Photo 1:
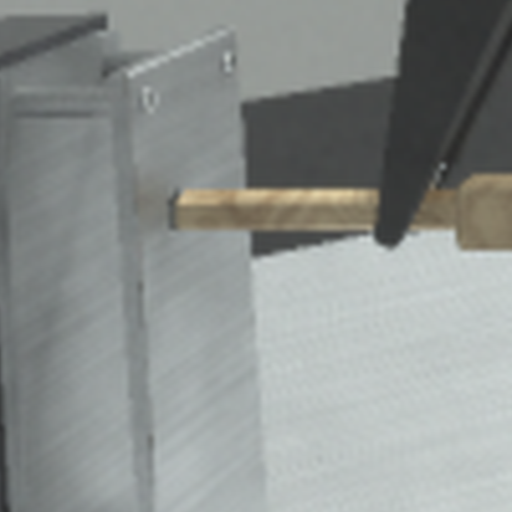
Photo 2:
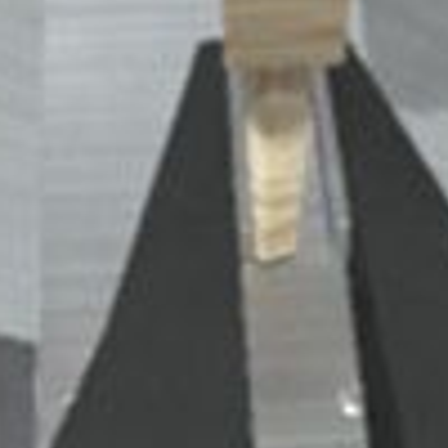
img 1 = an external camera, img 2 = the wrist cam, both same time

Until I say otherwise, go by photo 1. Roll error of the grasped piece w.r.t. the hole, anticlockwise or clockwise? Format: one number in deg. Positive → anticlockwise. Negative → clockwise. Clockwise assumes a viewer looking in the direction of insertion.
0
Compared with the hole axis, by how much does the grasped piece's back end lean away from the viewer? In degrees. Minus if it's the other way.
0
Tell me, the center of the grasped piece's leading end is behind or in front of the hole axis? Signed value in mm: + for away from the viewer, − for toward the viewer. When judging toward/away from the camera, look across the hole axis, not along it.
-0.1
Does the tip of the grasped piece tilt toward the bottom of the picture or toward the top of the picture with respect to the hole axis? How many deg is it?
0 degrees
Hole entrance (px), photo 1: (176, 211)
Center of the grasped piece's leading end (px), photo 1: (184, 211)
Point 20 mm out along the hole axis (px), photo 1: (283, 209)
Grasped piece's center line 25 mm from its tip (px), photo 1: (319, 211)
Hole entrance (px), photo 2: (270, 241)
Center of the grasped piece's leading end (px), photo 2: (271, 236)
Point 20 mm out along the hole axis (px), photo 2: (273, 176)
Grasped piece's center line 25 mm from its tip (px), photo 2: (274, 148)
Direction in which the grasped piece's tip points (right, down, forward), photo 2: [0.02, 0.46, 0.89]
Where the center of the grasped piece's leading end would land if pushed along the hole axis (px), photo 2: (271, 240)
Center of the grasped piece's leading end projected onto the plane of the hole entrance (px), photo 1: (176, 211)
